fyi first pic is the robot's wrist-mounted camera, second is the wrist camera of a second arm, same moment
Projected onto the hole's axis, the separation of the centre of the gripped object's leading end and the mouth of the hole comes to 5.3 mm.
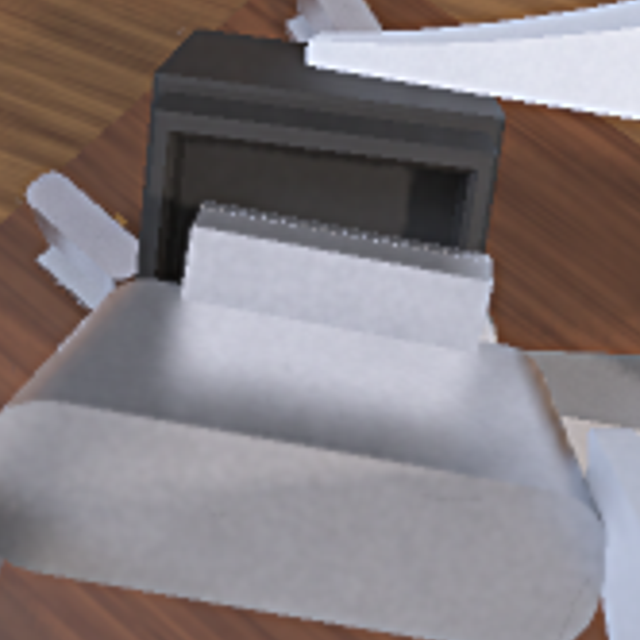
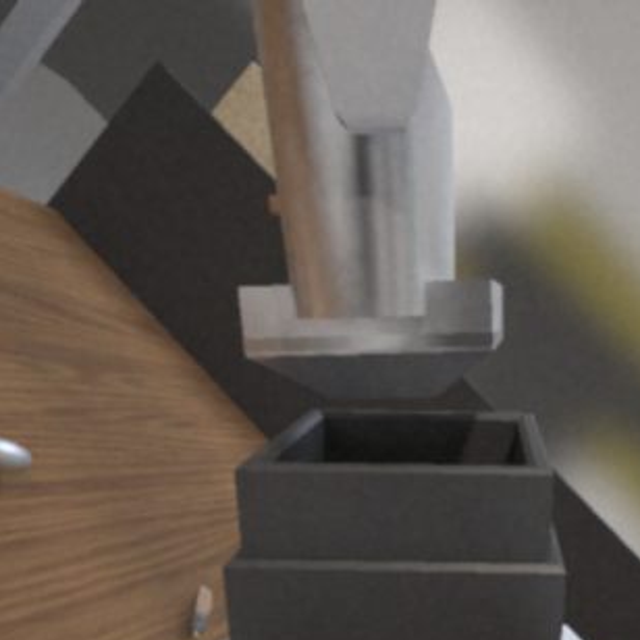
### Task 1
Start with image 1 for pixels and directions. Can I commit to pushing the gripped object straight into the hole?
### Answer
Not yet. Tilt the gripped object's rear end 2° right and 2° closer to the camera, pivoting on its leading end. Turn it 3° counterclockwise, as seen from its rear end. Move the gripped object 2.2 mm left and 1.5 mm closer to the camera. Then slide it straight in.

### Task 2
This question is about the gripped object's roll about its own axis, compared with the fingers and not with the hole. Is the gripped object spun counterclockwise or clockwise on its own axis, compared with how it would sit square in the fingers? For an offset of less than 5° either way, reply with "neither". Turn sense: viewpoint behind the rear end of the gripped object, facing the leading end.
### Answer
clockwise
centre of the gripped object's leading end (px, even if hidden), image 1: (326, 335)
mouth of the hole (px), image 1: (306, 296)
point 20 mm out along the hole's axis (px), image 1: (295, 382)
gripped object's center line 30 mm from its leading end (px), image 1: (295, 513)
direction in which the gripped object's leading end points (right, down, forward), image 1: [0.00, -0.29, 0.96]
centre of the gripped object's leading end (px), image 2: (394, 392)
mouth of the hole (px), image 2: (410, 434)
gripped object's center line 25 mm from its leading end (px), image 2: (379, 149)
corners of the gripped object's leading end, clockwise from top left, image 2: (333, 399), (357, 387), (448, 385), (436, 397)
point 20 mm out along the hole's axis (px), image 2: (407, 255)
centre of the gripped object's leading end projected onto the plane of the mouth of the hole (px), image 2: (395, 438)
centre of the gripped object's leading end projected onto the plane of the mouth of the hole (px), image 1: (328, 314)
